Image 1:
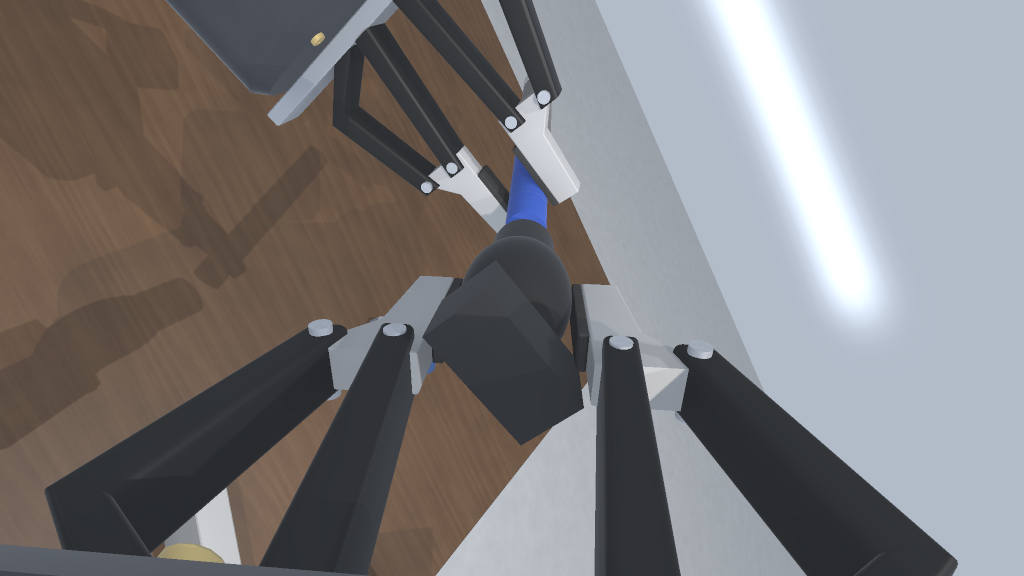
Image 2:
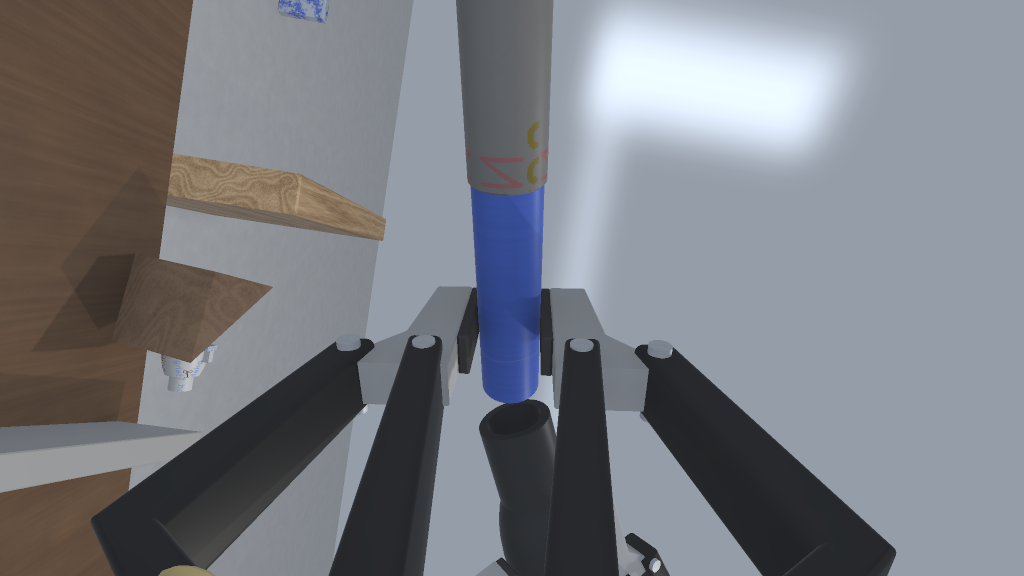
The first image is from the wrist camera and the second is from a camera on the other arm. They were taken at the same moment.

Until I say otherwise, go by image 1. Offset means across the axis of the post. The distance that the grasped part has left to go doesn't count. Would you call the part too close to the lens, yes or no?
Yes

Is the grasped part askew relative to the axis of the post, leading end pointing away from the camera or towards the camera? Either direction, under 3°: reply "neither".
Away
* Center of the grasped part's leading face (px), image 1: (523, 248)
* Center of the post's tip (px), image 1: (525, 229)
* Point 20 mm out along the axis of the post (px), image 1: (522, 263)
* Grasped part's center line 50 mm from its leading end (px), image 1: (515, 301)
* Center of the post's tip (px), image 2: (510, 382)
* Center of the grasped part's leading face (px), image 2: (514, 418)
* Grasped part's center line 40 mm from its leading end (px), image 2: (544, 526)
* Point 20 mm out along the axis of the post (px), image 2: (511, 429)
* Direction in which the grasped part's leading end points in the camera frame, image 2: [-0.25, -0.94, -0.25]
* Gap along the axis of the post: 13.5 mm
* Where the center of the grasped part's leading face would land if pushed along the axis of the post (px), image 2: (513, 385)
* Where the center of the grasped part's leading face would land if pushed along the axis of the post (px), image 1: (525, 226)

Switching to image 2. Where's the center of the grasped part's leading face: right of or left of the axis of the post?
Right

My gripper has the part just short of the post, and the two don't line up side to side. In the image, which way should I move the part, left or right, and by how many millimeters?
Left, 0.9 mm

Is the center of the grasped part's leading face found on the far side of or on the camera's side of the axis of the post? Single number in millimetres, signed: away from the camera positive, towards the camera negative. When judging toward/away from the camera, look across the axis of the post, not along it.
-1.3

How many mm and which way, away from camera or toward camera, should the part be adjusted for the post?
1.3 mm away from the camera.
